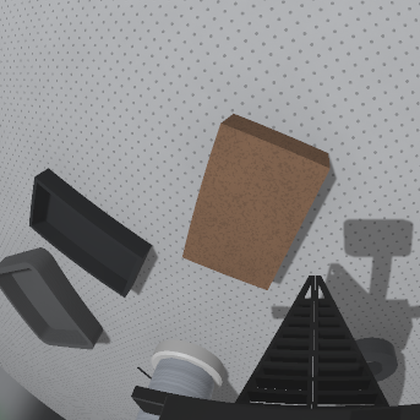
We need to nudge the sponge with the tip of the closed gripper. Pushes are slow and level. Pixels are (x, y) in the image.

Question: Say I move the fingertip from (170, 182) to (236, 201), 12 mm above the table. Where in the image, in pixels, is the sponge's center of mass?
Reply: (250, 207)

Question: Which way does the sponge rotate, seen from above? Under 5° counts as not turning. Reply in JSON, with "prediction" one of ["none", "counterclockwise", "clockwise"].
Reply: {"prediction": "none"}
